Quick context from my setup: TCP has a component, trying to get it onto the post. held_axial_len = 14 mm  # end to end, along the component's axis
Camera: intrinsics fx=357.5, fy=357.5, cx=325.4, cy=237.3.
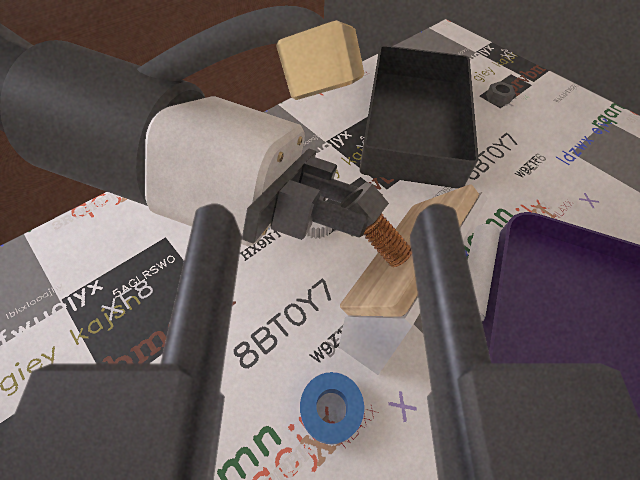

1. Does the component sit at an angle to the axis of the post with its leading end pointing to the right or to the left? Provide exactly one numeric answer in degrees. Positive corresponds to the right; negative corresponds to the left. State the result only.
0
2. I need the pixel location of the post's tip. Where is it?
(370, 221)
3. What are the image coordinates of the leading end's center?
(367, 218)
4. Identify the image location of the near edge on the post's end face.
(372, 224)
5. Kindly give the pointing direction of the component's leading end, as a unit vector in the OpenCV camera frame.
[0.66, 0.72, 0.23]
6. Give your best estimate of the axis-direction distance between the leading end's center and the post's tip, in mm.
2.5
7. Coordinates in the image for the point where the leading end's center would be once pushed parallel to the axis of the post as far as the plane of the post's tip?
(370, 221)
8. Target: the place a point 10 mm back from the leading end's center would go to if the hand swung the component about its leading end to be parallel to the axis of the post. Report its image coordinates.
(355, 204)
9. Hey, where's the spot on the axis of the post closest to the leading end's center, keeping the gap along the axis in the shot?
(367, 218)
